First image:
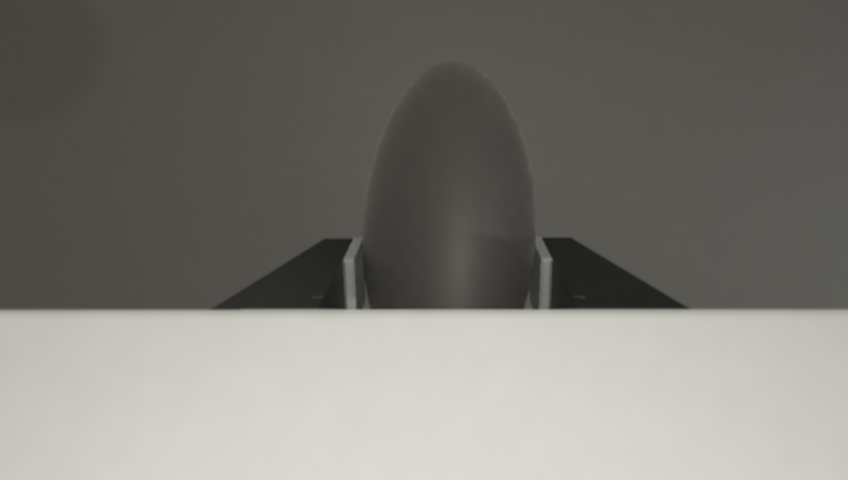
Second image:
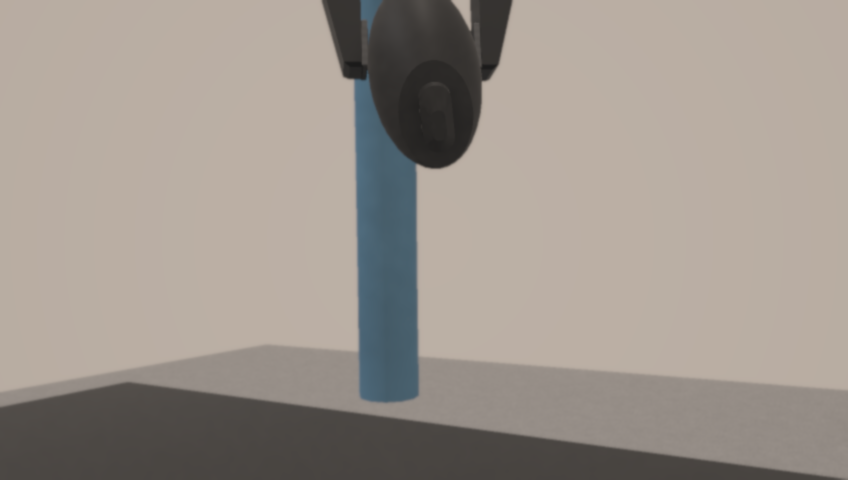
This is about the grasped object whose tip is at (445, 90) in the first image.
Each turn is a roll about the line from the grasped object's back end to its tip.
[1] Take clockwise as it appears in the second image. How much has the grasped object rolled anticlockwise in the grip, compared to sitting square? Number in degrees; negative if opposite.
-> 10.4
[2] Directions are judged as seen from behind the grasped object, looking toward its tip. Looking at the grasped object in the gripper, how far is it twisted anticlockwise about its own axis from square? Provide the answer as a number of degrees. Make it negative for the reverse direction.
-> -10.4
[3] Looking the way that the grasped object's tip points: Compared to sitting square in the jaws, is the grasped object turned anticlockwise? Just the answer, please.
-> no
